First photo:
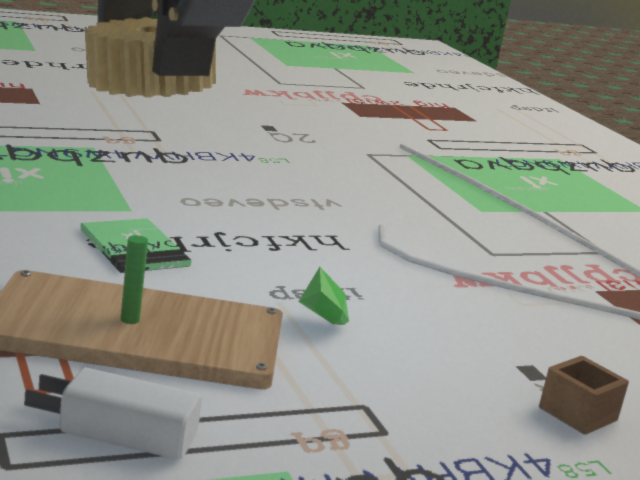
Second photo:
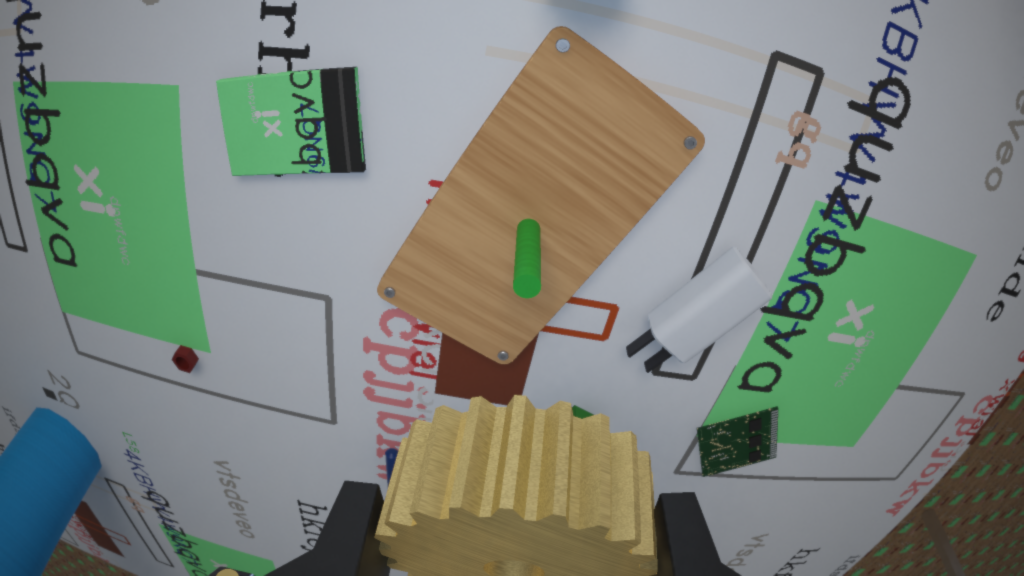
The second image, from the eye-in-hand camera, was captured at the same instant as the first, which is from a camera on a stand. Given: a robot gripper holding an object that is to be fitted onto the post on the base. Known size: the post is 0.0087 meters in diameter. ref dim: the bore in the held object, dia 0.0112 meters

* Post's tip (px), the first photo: (137, 239)
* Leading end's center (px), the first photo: (152, 81)
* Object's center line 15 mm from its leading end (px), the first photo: (151, 45)
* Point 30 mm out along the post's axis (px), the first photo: (144, 173)
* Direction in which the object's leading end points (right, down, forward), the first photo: [-0.02, 0.93, 0.36]
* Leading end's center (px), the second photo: (524, 475)
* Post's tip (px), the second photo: (527, 286)
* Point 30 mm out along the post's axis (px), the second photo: (525, 349)
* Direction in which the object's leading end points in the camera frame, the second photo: [0.10, -0.62, 0.78]
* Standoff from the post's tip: 70 mm
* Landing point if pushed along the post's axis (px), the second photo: (529, 288)
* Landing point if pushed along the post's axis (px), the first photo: (137, 239)
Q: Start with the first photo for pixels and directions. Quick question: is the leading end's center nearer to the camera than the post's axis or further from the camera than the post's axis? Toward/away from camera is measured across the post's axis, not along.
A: Nearer
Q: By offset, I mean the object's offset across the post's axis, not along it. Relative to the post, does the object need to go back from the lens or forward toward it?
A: Back from the lens, 1 mm.
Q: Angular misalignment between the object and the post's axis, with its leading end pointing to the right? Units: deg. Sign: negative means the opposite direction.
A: 7
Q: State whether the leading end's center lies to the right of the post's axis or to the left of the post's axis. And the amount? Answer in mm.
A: 0 mm
